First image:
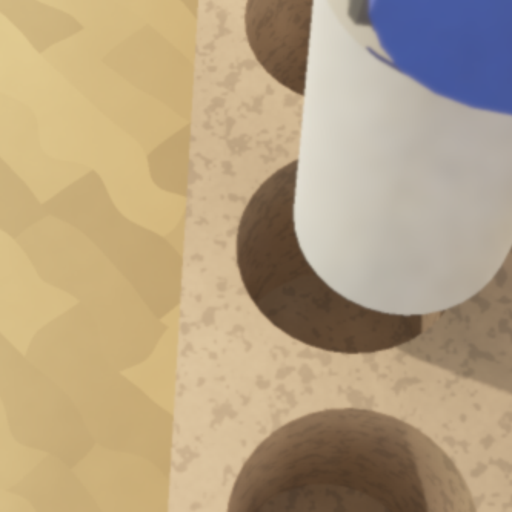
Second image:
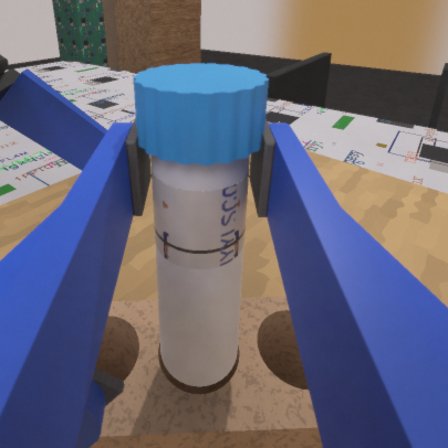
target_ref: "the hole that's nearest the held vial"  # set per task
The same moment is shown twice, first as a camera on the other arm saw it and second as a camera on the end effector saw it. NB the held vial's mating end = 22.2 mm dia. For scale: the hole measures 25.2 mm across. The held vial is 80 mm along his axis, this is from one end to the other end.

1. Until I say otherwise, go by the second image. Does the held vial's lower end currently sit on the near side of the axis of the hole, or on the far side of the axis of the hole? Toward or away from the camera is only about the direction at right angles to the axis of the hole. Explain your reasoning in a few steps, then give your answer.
The second image: tip at (198, 346), hole at (198, 349)
The first image: tip at (400, 219), hole at (349, 247)
Let g be the gap along the axis, d the offset away from the second image's camera, and s the offset to the right in the second image
s ≈ 0.0 mm
In the second image it looks 0.5 mm out along the axis: 0.58 g + 0.82 d = 0.5
In the first image it looks 4.6 mm across the axis (right is positive): -0.99 d - 0.15 s = 4.6
Solving: g = 7.4 mm, d = -4.6 mm
Final answer: Near side
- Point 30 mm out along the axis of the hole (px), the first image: (381, 94)
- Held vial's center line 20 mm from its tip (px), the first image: (432, 114)
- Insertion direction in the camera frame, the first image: [0.04, 0.39, 0.92]
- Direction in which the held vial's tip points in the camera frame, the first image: [0.04, 0.40, 0.92]
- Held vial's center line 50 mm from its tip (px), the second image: (199, 200)
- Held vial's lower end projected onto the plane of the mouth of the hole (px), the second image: (198, 364)
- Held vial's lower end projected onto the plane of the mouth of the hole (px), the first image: (391, 250)
